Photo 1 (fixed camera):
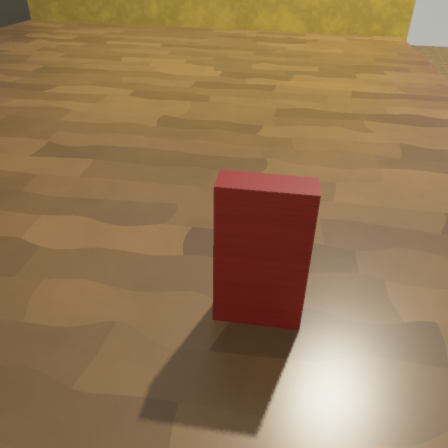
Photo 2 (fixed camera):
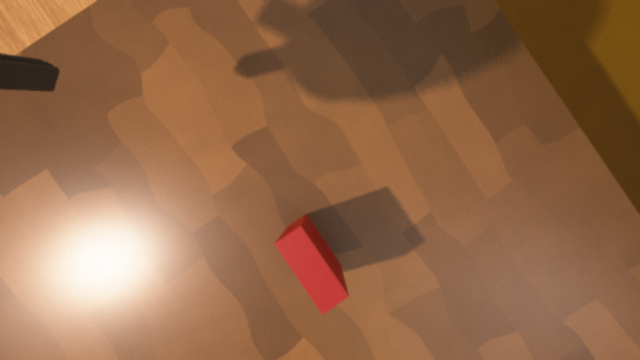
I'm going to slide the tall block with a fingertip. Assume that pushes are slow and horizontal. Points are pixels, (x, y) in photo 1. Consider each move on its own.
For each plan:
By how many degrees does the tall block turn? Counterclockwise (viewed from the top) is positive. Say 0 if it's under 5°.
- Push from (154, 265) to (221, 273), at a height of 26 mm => 0
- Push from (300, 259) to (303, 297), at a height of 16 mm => -27
